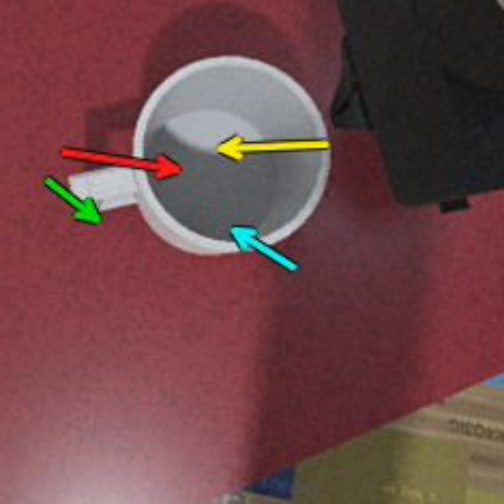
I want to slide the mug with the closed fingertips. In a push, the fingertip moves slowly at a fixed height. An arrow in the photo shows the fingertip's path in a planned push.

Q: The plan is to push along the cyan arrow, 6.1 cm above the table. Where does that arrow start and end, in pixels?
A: From (293, 267) to (234, 230)

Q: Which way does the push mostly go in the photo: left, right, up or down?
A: left

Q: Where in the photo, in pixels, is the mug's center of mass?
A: (204, 171)

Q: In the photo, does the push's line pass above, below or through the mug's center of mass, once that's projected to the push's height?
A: Below it

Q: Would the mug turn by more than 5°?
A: Yes
